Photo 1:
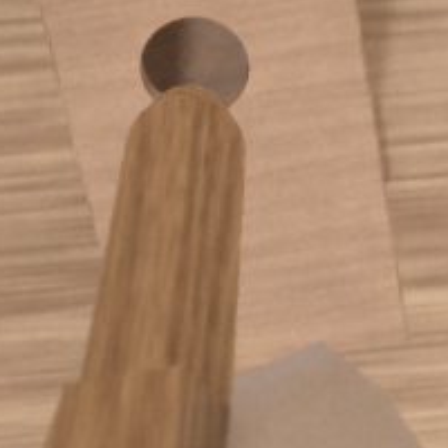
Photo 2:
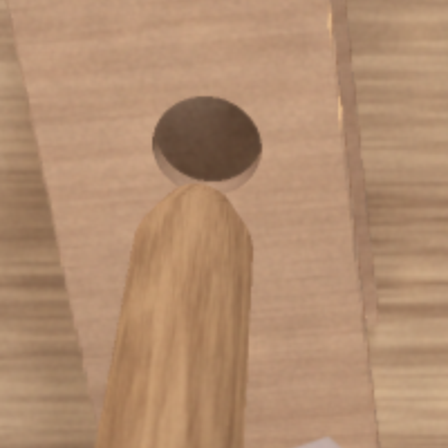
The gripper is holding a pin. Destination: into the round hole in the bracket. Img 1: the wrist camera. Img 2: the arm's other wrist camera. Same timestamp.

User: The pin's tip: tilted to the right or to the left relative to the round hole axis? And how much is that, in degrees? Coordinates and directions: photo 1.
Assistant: right, 2°
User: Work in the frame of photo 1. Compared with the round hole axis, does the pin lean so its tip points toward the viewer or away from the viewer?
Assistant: toward
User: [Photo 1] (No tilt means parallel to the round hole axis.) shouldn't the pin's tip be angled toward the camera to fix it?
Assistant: no
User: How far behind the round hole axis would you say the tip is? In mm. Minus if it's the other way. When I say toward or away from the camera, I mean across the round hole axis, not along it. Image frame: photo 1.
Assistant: -0.7
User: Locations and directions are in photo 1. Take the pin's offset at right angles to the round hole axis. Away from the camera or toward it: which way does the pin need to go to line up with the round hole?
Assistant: away
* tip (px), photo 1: [189, 119]
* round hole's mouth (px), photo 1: [194, 68]
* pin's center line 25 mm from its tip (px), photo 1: [175, 235]
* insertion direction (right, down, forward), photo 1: [-0.08, -0.46, 0.88]
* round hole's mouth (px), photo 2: [207, 146]
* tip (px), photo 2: [196, 218]
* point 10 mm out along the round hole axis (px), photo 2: [199, 185]
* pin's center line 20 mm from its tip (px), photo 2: [186, 309]
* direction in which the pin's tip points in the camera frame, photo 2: [-0.05, -0.49, 0.87]
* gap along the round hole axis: 16.3 mm
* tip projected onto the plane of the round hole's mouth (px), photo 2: [209, 152]
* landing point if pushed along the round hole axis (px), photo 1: [192, 62]
